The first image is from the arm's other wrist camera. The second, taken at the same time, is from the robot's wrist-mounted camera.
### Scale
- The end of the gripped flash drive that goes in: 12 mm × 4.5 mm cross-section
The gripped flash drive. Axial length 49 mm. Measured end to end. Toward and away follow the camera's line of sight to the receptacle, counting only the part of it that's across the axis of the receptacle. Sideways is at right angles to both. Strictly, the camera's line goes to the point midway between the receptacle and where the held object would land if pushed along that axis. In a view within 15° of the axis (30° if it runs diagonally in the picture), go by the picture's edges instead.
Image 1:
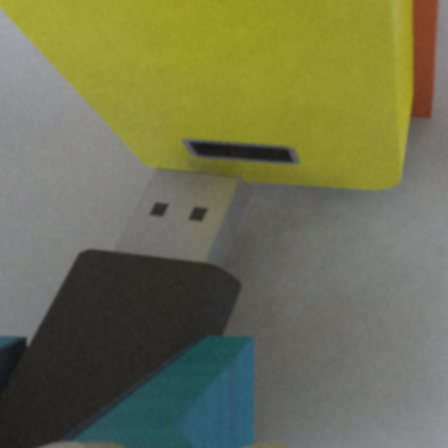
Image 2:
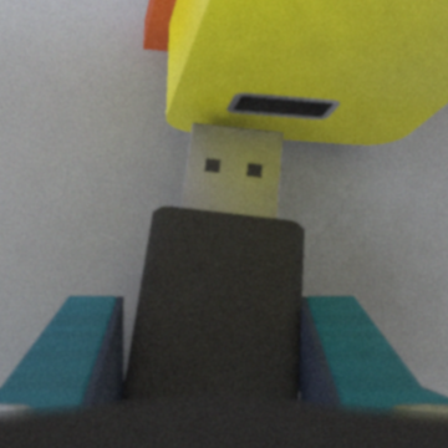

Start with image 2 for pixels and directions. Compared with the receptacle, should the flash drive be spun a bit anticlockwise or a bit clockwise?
clockwise
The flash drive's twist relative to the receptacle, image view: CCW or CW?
CCW
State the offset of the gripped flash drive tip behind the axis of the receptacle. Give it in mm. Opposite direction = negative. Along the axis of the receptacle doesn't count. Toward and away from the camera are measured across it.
2.9
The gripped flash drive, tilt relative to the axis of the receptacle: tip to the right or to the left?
Right
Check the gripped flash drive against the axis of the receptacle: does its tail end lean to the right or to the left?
Left
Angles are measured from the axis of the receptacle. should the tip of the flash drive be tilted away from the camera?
no
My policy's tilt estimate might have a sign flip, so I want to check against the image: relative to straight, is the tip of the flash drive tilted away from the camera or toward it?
The tip is tilted away from the camera.
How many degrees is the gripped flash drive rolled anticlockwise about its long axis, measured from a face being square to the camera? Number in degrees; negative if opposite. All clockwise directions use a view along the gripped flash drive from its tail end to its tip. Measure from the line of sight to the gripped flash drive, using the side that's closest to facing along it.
0.4
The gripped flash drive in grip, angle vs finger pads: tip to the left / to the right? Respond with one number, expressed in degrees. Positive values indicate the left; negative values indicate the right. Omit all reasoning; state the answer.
-6.6
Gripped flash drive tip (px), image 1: (205,178)
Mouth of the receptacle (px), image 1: (242,152)
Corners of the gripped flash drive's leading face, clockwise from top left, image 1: (155,166), (240,176), (254,189), (171,180)
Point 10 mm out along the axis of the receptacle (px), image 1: (222,225)
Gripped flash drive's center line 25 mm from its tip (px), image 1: (112,378)
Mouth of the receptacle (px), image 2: (282,106)
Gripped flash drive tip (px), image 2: (237,133)
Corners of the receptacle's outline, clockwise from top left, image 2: (241,94), (334,102), (321,117), (232,110)
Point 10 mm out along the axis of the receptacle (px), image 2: (287,181)
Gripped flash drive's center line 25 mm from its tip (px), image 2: (216,338)
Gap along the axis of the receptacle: 2.4 mm
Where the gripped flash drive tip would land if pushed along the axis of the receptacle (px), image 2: (236,116)
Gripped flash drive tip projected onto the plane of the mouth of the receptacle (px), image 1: (210,161)
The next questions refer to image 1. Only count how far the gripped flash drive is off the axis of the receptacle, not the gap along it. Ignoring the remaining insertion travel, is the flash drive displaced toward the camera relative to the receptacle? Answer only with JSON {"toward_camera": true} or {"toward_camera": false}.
{"toward_camera": false}
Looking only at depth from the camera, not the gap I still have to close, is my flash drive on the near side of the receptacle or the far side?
It's on the far side.
